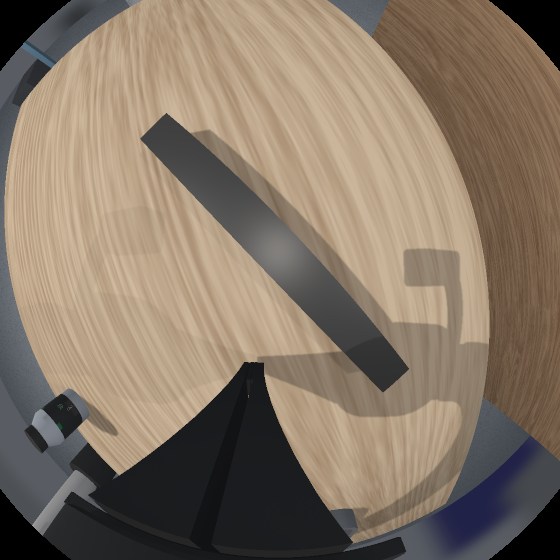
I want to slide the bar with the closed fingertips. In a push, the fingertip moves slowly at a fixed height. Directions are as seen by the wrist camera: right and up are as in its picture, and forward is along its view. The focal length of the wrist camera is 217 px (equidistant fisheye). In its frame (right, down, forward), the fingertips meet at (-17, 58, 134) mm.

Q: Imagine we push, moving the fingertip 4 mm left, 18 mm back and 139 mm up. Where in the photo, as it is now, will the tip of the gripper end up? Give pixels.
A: (246, 148)

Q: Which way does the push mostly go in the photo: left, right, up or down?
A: up

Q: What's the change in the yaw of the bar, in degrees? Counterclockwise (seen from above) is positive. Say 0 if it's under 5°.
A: -20

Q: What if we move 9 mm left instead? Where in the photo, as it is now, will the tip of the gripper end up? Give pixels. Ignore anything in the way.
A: (240, 368)

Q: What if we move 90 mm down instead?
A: (259, 461)
